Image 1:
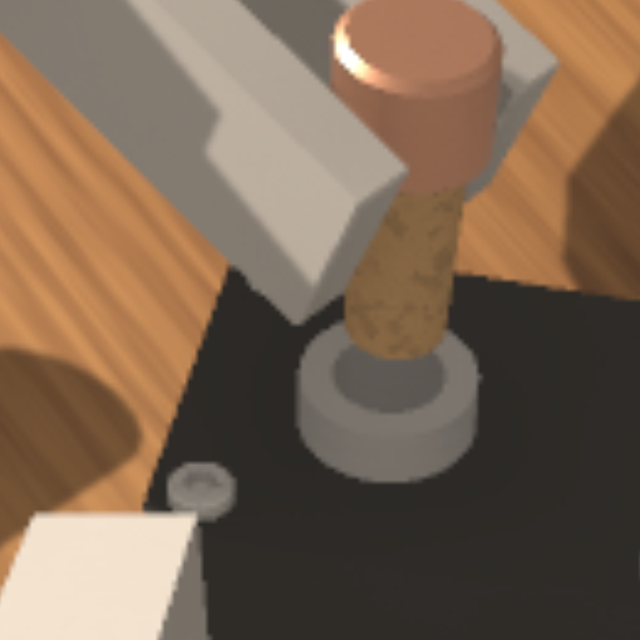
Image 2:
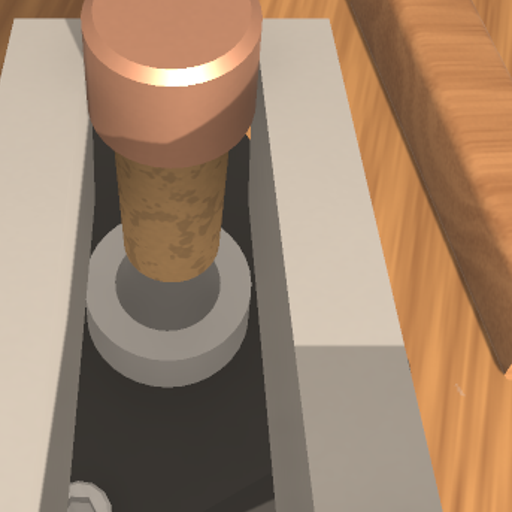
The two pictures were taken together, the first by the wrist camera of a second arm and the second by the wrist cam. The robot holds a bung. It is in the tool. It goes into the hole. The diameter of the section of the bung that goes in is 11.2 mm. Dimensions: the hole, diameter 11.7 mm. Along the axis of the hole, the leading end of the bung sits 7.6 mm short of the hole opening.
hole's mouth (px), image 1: (389, 374)
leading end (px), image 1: (395, 324)
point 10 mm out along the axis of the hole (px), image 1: (392, 301)
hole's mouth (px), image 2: (167, 282)
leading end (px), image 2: (171, 240)
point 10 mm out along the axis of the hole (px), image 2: (168, 236)
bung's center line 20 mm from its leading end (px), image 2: (171, 126)
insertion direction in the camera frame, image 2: [0.00, 0.65, 0.76]
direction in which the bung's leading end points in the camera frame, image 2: [0.00, 0.68, 0.73]
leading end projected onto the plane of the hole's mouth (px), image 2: (171, 275)
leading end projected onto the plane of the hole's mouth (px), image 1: (393, 379)

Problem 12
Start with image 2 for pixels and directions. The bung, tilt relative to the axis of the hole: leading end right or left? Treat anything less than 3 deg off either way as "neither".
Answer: neither

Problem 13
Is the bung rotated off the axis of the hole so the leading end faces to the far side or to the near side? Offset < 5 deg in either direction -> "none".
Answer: none

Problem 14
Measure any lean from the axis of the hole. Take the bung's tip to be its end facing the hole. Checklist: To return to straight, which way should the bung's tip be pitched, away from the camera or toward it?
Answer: The tip should be pitched 2° away from the camera.

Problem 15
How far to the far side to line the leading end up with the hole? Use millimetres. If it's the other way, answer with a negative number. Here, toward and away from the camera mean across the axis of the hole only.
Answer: -0.9

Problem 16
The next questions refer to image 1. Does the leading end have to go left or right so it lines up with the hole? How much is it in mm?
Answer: 0.4 mm left

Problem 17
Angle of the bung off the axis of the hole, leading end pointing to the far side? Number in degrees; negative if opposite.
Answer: +1
